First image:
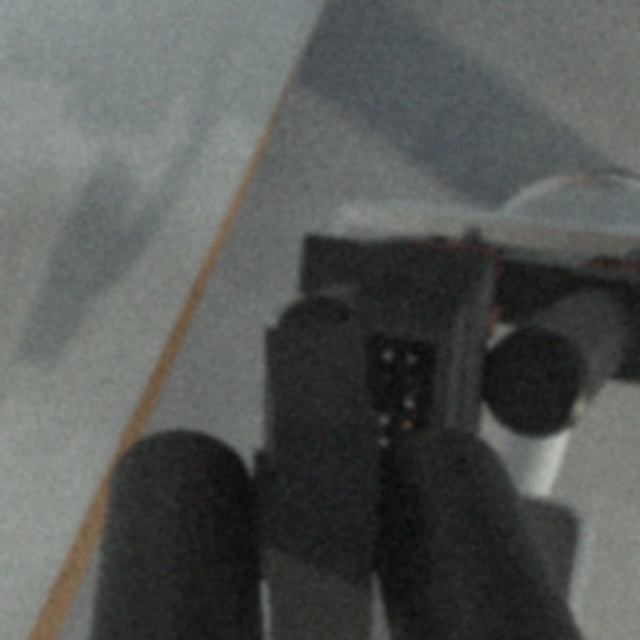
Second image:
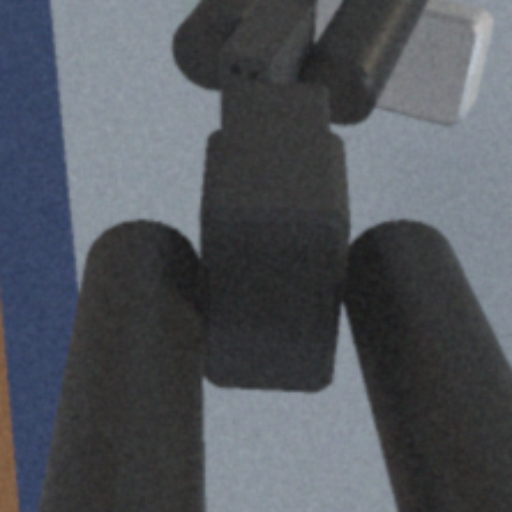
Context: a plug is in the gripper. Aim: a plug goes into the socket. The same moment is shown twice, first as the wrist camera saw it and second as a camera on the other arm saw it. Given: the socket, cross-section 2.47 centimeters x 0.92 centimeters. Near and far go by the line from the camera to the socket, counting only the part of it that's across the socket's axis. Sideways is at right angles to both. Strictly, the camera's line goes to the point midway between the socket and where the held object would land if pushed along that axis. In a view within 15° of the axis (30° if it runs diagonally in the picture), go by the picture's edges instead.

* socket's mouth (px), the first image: [393, 428]
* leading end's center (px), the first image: [304, 431]
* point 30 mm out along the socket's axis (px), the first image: [328, 565]
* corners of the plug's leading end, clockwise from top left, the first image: [264, 325], [349, 325], [341, 529], [262, 529]
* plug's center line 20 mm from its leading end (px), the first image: [322, 545]
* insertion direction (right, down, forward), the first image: [0.38, -0.35, 0.86]
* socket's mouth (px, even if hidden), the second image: [272, 168]
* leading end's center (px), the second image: [243, 117]
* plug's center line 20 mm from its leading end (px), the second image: [288, 51]
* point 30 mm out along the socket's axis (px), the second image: [273, 38]
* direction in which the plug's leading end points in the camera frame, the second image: [-0.43, 0.56, -0.71]
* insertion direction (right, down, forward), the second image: [-0.08, 0.61, -0.79]
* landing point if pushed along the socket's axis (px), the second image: [238, 230]
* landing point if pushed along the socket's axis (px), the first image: [362, 335]
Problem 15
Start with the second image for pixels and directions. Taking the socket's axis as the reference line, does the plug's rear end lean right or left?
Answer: right
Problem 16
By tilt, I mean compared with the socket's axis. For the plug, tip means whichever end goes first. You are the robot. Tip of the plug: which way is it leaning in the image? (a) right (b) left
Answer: b
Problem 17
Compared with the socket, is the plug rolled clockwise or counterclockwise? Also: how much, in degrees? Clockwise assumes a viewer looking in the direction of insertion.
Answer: 0°
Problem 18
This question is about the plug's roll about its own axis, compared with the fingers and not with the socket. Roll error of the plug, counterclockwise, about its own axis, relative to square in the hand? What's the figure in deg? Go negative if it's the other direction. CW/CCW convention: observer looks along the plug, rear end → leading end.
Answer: 0
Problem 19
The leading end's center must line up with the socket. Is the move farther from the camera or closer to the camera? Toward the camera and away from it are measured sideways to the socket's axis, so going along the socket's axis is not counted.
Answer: closer
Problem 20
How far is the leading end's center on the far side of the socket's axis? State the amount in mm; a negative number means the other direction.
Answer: 12
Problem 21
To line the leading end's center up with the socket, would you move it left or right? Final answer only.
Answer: right
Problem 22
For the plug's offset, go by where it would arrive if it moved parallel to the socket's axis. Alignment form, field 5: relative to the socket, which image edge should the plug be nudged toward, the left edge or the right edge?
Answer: Right edge
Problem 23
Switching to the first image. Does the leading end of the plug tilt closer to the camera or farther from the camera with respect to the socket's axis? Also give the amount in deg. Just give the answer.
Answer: farther, 8°
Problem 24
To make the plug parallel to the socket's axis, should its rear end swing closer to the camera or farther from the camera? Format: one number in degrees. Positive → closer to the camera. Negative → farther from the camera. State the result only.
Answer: -8
